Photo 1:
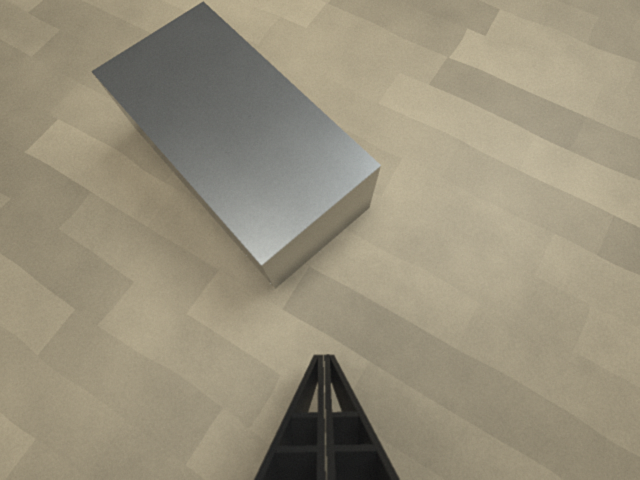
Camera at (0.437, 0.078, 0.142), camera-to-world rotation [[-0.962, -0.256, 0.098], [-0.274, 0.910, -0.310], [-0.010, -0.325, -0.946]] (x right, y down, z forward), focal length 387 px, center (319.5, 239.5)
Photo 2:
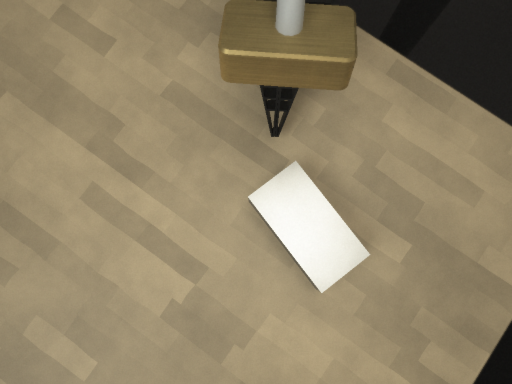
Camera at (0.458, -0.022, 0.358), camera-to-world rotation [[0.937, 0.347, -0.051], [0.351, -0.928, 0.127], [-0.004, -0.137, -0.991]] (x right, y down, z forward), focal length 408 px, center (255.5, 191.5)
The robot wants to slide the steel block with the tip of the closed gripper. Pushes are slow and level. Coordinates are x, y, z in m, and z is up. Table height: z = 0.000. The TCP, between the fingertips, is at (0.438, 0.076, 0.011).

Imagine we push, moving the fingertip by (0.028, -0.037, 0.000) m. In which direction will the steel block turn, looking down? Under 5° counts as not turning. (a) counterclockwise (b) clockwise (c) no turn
c
